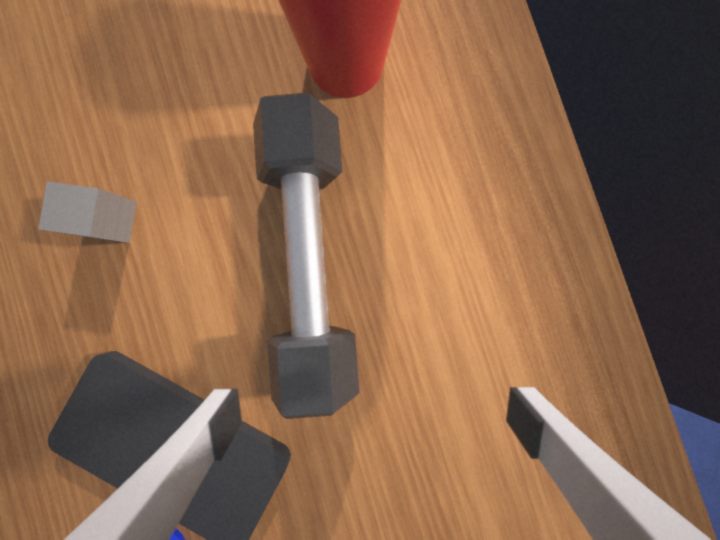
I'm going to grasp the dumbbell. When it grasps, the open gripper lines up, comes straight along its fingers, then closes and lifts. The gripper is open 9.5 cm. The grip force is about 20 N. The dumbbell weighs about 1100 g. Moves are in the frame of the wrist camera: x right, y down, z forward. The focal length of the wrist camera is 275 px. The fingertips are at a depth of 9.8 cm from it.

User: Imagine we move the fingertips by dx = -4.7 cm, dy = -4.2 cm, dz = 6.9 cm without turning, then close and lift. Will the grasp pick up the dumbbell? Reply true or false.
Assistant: false

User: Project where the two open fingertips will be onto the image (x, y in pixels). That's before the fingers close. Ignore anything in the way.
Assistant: [213, 280] and [368, 278]

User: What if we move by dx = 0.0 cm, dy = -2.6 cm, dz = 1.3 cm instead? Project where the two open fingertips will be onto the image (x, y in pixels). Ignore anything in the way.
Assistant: [254, 325] and [490, 323]

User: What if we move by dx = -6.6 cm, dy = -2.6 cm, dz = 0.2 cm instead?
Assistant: [60, 330] and [320, 328]

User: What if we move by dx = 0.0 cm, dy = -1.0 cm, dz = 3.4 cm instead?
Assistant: [271, 350] and [468, 348]

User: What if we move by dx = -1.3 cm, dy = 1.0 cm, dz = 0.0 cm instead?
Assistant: [203, 434] and [469, 433]
